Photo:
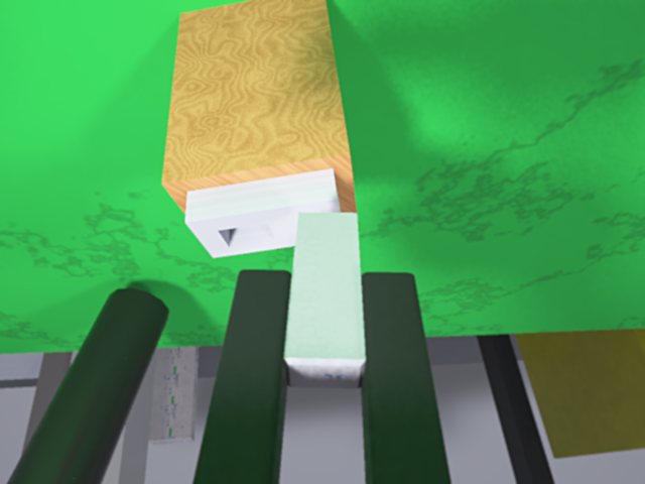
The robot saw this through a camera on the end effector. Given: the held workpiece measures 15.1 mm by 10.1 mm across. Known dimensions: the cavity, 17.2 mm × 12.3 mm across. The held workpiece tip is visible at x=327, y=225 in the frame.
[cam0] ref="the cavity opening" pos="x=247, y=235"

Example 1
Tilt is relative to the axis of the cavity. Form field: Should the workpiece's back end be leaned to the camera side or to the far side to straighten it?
The back end should be leaned 17° to the far side.
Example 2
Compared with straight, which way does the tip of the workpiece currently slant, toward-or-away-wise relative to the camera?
Away from the camera
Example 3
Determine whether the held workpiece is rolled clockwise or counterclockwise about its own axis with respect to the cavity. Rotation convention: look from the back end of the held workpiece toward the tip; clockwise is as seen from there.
clockwise
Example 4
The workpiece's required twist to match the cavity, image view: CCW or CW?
CCW
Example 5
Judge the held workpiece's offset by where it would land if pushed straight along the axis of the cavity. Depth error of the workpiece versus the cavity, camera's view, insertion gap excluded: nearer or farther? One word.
nearer
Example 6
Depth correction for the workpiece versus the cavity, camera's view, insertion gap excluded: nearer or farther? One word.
farther
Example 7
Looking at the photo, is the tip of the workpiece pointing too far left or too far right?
It's pointing too far right.
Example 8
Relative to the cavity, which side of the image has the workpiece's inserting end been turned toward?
Right
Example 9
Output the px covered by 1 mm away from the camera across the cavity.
1.5
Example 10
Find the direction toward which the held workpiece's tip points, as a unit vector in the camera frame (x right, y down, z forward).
[0.02, -0.68, 0.73]
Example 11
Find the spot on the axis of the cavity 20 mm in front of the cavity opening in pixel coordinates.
x=247, y=288
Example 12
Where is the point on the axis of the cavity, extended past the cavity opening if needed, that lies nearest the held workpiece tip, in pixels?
x=247, y=282
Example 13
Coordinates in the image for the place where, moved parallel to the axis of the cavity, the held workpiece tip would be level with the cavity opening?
x=321, y=172
